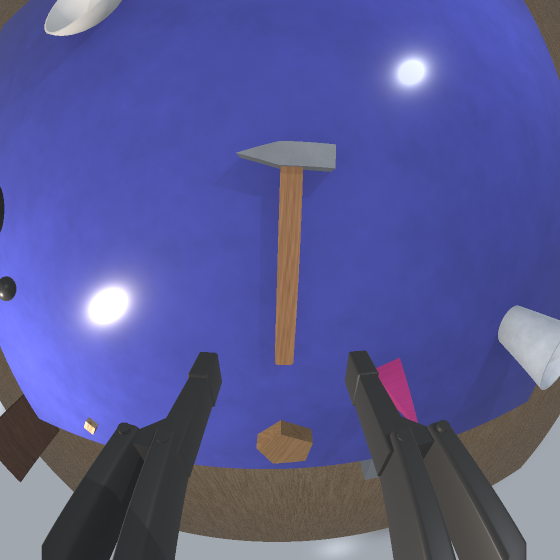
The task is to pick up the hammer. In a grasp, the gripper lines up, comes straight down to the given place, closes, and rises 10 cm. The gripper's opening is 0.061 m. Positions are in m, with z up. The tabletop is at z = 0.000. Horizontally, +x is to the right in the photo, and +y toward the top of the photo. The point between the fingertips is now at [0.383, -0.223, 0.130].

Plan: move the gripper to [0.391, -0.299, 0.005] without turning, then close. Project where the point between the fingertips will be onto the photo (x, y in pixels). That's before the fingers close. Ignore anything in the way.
[290, 356]

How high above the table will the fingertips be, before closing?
0.005 m

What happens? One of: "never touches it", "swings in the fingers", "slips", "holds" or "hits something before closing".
swings in the fingers

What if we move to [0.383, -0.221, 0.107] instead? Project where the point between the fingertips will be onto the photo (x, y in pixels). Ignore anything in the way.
[283, 341]

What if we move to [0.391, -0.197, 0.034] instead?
[293, 267]

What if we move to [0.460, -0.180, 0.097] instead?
[415, 266]

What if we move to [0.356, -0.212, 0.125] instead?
[228, 342]
